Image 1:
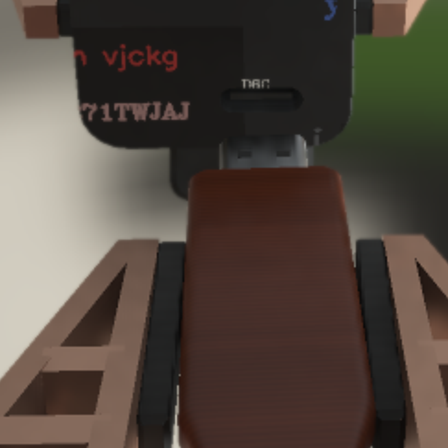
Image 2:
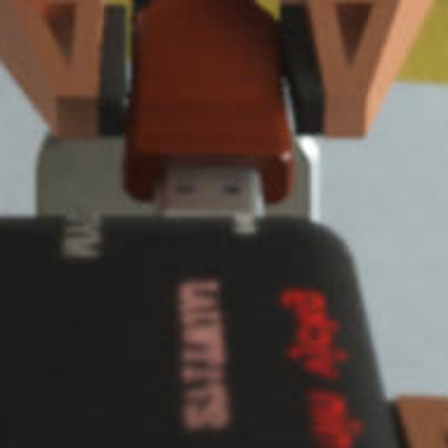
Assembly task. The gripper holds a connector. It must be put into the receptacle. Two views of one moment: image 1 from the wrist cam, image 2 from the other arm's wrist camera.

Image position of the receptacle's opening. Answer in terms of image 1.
[261, 100]
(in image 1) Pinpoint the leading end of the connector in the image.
[263, 144]
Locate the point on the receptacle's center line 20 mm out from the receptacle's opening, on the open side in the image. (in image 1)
[259, 221]
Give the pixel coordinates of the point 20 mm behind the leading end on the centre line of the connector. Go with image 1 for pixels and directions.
[270, 287]
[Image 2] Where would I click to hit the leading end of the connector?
[208, 227]
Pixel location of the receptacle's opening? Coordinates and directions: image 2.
[212, 291]
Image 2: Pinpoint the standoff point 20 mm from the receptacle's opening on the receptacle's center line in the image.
[201, 144]
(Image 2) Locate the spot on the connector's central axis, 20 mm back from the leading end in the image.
[206, 101]
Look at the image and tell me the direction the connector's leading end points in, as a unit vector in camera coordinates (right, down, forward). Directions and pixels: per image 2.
[-0.03, 0.41, -0.91]
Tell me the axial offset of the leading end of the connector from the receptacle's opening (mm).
11
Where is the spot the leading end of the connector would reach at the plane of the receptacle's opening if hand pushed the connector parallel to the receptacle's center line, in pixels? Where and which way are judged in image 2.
[215, 314]
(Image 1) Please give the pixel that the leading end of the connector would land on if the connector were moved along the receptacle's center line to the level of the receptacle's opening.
[263, 84]
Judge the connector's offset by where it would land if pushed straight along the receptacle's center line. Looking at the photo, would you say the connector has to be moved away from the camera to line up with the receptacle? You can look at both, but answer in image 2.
No
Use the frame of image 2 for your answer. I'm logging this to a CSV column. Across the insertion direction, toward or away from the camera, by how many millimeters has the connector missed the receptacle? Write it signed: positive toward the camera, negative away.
-2
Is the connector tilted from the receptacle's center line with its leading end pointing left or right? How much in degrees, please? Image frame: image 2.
2 degrees left
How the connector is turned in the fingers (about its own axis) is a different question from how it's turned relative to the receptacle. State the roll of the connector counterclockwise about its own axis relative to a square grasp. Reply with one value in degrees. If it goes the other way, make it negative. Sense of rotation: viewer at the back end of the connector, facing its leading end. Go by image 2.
0
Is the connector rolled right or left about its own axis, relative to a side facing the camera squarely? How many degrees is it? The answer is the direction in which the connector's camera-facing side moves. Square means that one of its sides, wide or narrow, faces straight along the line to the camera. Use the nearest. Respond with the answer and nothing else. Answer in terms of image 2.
2 degrees right
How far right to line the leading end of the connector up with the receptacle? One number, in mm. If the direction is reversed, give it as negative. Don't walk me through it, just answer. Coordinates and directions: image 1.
0
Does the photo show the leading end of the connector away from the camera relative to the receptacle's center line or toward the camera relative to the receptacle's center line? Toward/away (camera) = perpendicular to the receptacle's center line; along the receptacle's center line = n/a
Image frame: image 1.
Toward
